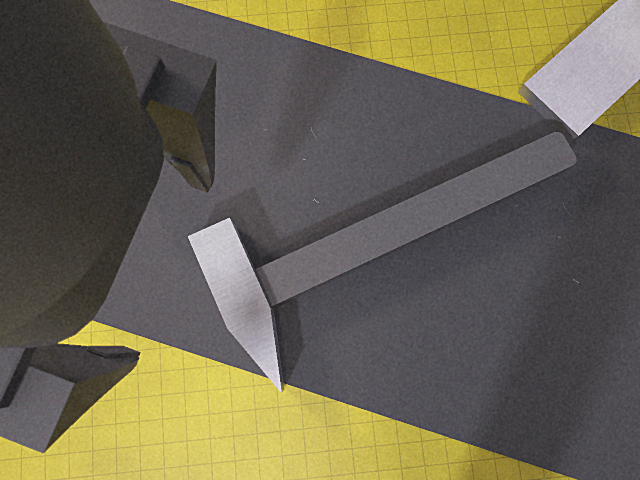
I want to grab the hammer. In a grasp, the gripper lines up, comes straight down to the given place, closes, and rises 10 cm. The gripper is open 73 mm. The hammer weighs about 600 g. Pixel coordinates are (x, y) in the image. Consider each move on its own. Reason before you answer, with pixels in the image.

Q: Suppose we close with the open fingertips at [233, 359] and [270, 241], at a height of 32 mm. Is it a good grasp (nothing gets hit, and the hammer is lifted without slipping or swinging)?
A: Way in: clear.
Between the pads: nothing. They close 4 mm short of it.
Answer: No

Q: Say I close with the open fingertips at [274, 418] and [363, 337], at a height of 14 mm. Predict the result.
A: Way in: clear.
Between the pads: nothing. They close 4 mm to the side of it.
Answer: The fingers miss it, and close on air.
